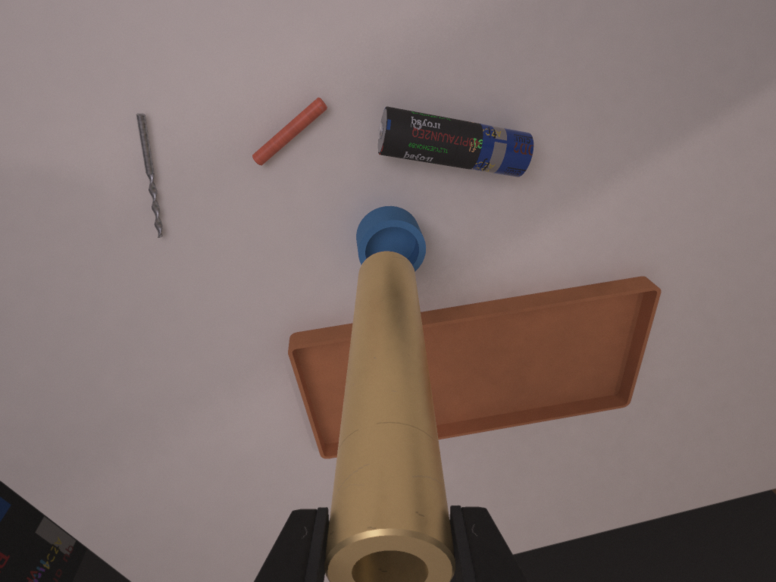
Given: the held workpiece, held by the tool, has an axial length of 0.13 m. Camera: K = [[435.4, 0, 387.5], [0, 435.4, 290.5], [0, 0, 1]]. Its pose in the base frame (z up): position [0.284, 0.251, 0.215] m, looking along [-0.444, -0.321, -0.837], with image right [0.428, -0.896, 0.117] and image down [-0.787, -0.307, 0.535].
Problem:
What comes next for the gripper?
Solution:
Tilt the held workpiece's tail end 5° right and 5° away from the camera, pivoting on its tip. Move the held workpiece 5.6 mm right and 1.6 mm away from the camera. Then guide it straight in.
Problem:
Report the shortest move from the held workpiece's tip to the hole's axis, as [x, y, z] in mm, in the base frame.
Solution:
[2.2, -5.4, 0.0]
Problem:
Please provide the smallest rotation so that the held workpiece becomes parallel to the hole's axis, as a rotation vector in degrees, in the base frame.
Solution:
[7, -1, 0]
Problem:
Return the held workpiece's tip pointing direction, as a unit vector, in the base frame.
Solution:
[-0.02, -0.13, -0.99]
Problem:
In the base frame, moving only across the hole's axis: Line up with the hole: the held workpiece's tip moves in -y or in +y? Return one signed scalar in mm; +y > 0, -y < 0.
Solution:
-5.4
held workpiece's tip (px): [386, 277]
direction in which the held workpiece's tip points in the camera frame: [-0.01, -0.48, 0.88]
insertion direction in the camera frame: [-0.12, -0.54, 0.84]
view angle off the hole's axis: 28°
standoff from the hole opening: 25.5 mm
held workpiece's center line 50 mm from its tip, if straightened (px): [402, 347]
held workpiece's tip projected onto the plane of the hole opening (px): [381, 251]
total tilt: 7°
